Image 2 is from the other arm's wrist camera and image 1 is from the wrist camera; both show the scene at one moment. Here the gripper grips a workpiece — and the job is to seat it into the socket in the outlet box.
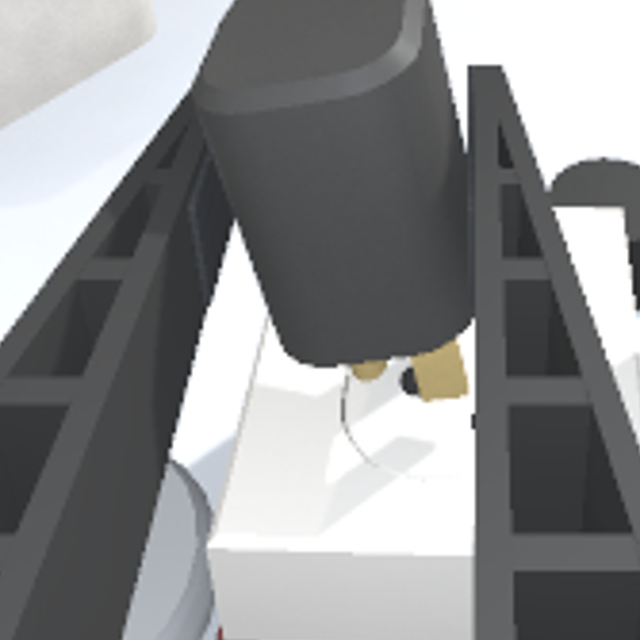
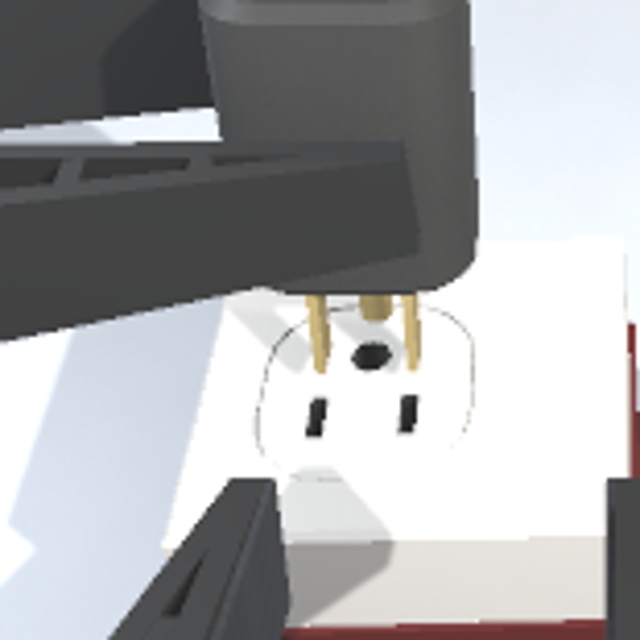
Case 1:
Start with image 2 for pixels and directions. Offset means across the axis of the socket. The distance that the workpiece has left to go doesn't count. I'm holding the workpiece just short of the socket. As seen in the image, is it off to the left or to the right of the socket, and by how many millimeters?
To the right, 2 mm
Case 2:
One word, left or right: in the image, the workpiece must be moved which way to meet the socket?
left
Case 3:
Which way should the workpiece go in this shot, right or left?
It should go left.
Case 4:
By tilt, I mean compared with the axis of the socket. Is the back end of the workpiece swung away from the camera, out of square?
Yes
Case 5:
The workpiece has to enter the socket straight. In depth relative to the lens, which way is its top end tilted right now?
Away from the lens
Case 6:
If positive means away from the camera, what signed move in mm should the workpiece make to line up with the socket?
-7 mm
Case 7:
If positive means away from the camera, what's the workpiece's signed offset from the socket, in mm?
+7 mm
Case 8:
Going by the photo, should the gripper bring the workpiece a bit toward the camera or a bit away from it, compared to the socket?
A bit toward the camera, 7 mm.
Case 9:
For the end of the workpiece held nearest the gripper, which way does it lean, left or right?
right
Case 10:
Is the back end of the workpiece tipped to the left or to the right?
right
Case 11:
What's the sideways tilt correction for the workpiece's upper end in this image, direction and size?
Left, 6°
